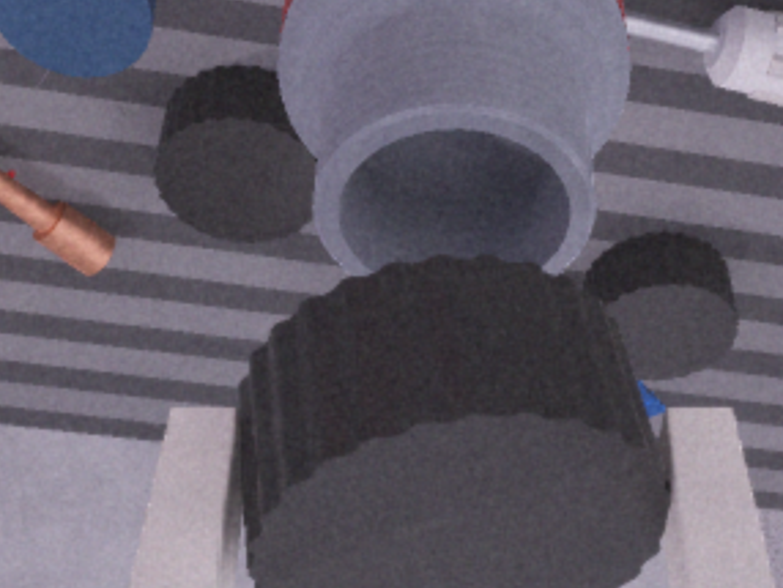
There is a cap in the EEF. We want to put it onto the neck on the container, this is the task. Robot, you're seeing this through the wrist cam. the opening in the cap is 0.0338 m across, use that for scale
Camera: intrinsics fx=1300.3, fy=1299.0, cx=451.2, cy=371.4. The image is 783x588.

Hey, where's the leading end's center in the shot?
[434, 395]

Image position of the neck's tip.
[454, 218]

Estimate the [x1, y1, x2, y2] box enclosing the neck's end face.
[318, 113, 590, 307]

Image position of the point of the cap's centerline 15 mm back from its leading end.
[458, 517]

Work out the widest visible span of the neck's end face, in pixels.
272 px

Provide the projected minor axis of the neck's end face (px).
194 px

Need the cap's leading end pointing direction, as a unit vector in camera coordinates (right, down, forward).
[-0.15, -0.75, 0.64]

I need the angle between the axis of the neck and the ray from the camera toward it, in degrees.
45°

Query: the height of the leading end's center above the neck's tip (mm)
28.7 mm

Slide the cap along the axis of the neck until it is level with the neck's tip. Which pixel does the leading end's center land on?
[436, 198]

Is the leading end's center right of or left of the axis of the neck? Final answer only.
left

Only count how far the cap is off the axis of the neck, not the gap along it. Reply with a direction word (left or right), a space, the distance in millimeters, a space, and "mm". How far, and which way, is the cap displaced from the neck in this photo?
left 2.1 mm

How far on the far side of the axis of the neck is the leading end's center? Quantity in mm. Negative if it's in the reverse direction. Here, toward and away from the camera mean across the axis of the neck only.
-3.2

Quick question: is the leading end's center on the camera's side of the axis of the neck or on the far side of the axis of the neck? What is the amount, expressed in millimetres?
camera's side, 3.2 mm

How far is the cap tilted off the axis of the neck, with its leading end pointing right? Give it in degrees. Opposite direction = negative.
-9

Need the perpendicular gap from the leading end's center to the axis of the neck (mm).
3.8 mm
